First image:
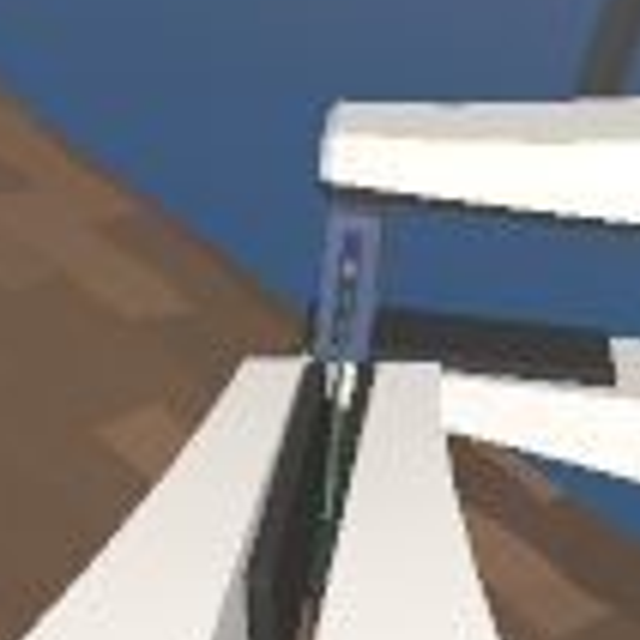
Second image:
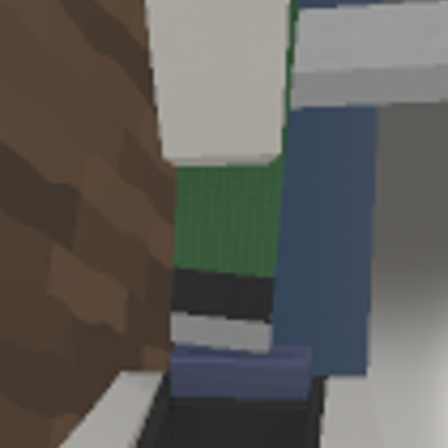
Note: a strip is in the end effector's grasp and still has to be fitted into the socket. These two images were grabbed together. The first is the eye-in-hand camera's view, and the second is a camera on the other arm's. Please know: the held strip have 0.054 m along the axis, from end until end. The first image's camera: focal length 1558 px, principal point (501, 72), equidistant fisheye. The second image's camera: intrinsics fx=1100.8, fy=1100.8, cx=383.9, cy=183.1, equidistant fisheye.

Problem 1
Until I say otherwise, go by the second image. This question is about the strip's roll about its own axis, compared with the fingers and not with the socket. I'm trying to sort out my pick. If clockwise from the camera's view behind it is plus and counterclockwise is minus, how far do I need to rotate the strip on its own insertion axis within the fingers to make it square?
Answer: -8°
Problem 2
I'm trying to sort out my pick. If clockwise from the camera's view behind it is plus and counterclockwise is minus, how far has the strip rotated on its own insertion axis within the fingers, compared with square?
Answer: 8°
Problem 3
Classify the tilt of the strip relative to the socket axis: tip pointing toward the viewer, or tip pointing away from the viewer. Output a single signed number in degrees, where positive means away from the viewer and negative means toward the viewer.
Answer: 5
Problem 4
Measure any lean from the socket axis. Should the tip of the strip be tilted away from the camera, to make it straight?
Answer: No
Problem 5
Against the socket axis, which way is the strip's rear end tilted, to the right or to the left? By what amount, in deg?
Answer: 5 degrees right
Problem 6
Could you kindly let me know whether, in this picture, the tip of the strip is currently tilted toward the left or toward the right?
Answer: The tip is tilted toward the left.
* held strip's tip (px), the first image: (344, 316)
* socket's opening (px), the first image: (346, 292)
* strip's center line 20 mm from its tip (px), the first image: (338, 383)
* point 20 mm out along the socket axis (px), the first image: (323, 372)
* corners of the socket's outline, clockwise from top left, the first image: (344, 234), (360, 236), (348, 348), (332, 346)
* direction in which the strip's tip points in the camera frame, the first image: [-0.07, -0.17, 0.98]
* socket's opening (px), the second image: (240, 351)
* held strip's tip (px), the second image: (219, 346)
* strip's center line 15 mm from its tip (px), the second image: (226, 233)
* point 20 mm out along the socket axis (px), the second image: (236, 195)
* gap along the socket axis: 0.8 mm
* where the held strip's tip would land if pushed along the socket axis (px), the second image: (219, 351)
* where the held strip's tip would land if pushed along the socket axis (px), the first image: (345, 313)
